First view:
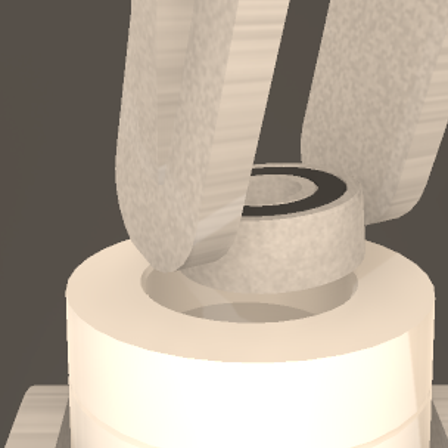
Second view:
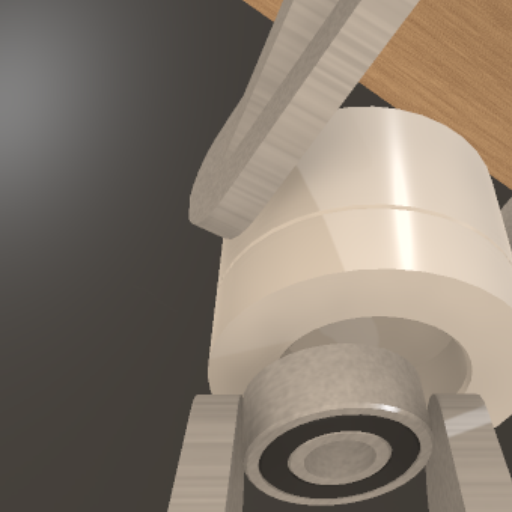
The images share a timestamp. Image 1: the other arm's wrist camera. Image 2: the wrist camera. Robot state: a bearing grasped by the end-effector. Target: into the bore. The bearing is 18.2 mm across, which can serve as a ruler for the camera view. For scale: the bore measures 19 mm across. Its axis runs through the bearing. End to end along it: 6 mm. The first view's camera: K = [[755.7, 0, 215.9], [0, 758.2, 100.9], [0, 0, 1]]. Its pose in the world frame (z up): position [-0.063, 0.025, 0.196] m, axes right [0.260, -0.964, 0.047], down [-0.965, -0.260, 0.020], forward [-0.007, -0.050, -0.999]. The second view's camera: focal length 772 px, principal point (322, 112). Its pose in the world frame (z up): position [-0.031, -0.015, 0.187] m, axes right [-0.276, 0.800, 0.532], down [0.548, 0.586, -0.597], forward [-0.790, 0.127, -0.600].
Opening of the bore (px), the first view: (248, 276)
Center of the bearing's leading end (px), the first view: (270, 252)
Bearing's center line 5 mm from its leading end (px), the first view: (266, 203)
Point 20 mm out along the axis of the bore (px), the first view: (248, 59)
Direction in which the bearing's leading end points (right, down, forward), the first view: [0.08, 0.98, 0.18]
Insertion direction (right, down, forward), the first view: [0.00, 0.99, 0.14]
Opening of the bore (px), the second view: (372, 378)
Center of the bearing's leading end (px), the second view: (332, 398)
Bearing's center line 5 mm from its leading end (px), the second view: (338, 445)
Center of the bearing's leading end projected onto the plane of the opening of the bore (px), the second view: (332, 389)
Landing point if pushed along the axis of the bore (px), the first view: (270, 262)

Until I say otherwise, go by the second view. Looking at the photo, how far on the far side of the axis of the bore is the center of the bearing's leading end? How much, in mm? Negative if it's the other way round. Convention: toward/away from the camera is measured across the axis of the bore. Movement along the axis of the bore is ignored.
1.6

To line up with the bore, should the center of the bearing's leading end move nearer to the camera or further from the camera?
Nearer

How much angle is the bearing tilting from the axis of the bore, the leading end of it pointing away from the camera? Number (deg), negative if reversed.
-1

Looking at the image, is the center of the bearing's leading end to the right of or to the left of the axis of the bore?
Left

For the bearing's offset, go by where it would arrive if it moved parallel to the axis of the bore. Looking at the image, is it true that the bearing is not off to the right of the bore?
Yes

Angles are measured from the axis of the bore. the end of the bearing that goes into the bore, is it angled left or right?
left

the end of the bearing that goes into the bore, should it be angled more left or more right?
right

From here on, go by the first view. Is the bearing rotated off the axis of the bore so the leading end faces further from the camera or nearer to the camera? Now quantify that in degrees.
Further, 3 deg

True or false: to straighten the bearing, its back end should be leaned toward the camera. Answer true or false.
false

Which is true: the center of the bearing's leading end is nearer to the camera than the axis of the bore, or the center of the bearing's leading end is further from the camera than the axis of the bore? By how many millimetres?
Further, 4.0 mm

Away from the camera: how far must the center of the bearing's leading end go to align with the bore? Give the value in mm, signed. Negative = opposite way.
-4.0
